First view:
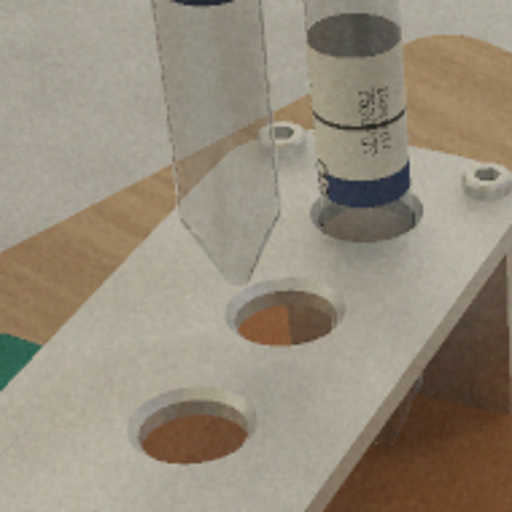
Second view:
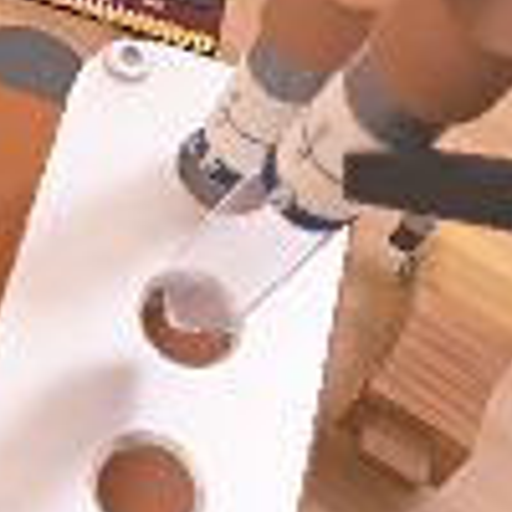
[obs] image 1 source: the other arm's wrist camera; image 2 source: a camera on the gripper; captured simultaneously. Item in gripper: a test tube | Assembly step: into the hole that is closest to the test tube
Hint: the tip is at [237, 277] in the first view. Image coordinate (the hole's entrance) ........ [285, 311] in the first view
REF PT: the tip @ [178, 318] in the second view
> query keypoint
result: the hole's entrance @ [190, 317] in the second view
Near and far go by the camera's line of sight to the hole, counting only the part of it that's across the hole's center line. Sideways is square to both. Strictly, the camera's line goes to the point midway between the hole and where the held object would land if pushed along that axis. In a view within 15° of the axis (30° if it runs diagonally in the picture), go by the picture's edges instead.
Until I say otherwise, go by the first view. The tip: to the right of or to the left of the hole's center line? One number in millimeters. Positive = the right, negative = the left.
-4.6
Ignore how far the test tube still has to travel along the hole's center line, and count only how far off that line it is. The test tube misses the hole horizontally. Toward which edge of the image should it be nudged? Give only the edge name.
right
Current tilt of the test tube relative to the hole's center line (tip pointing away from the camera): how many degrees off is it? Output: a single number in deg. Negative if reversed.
8
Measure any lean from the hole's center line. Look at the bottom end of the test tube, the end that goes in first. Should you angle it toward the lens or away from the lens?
toward
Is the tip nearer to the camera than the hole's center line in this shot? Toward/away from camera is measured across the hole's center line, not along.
Yes
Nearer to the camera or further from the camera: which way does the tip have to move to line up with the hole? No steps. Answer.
Further
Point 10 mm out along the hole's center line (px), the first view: [277, 233]
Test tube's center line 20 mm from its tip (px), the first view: [220, 125]
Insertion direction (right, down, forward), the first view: [-0.04, 0.75, 0.66]
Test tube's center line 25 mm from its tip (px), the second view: [263, 232]
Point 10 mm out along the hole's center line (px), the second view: [217, 276]
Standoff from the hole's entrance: 6.8 mm
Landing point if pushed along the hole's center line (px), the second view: [160, 346]
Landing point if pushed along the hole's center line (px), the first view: [244, 330]
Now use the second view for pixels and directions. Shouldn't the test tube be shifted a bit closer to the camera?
No
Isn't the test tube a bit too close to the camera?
Yes
